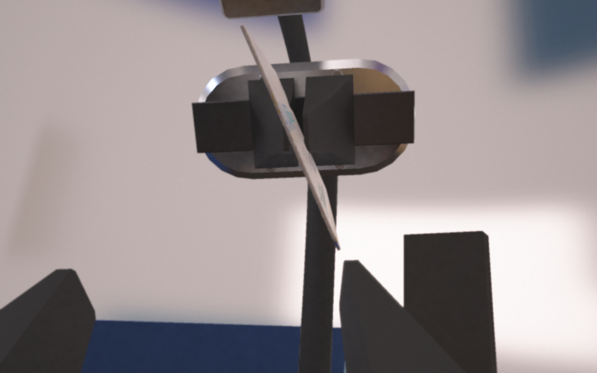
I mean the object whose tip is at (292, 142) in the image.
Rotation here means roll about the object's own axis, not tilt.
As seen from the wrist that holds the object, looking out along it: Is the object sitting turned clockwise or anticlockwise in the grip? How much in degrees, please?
Clockwise, 21°
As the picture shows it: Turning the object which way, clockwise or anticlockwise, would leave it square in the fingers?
Clockwise
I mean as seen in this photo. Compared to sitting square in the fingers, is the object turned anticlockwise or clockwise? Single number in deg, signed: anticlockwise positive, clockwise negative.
21
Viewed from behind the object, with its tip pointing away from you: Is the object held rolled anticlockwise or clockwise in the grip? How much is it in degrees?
Clockwise, 21°
